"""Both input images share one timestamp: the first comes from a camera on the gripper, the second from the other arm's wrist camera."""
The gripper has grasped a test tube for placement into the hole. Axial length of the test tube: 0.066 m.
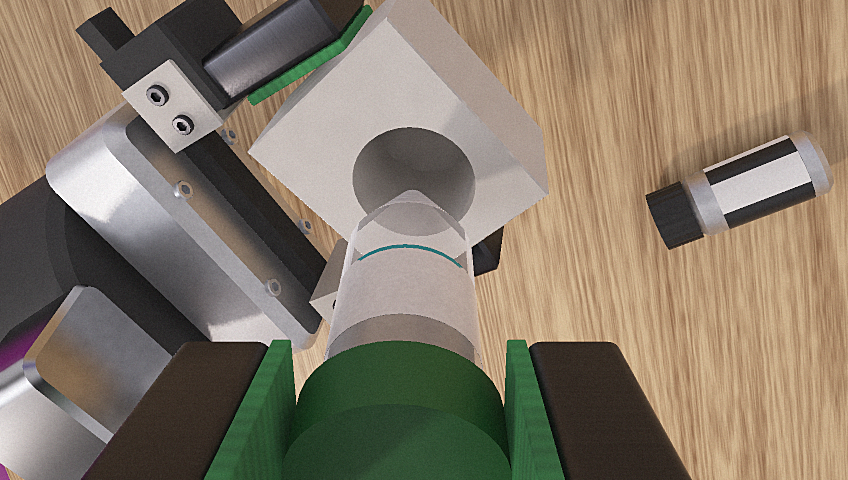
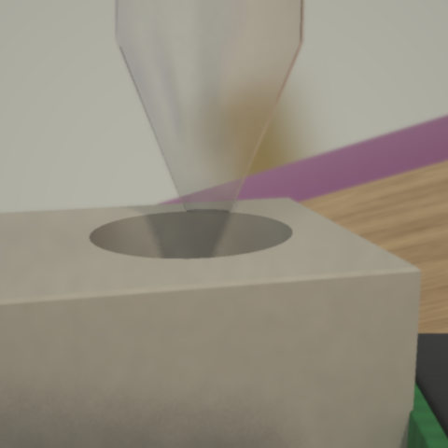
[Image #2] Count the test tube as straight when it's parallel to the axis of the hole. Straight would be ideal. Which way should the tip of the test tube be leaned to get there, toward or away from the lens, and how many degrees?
Away from the lens, 5°
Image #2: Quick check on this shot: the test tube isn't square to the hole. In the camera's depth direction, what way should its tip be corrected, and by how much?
Away from the camera, 5°
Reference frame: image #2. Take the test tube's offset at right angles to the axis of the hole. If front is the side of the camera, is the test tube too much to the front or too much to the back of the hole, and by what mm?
Too much to the front, 1 mm.
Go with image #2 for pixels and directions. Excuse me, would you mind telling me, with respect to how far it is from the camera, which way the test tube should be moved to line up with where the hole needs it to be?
Farther from the camera
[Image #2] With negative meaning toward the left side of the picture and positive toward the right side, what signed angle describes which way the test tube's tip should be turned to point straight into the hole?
+2°
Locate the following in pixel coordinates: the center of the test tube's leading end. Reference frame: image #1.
[412, 201]
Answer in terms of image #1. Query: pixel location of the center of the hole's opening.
[413, 184]
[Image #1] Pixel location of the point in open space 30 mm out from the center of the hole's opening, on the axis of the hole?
[392, 273]
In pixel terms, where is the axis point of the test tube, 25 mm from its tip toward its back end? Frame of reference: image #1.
[408, 274]
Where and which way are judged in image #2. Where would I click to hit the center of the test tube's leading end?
[207, 211]
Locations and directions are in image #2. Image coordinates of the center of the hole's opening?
[191, 231]
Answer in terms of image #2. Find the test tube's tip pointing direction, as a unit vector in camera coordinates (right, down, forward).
[-0.01, 0.99, 0.13]
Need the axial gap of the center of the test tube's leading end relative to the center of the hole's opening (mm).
3
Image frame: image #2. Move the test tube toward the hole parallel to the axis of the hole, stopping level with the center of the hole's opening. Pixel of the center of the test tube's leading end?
[208, 233]
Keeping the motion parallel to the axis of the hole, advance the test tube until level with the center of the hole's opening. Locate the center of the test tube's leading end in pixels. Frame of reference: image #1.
[414, 195]
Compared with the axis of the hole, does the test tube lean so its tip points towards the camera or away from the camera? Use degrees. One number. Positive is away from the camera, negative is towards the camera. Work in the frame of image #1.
3
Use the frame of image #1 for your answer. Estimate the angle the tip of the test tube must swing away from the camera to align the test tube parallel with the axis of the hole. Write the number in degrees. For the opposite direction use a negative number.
-3
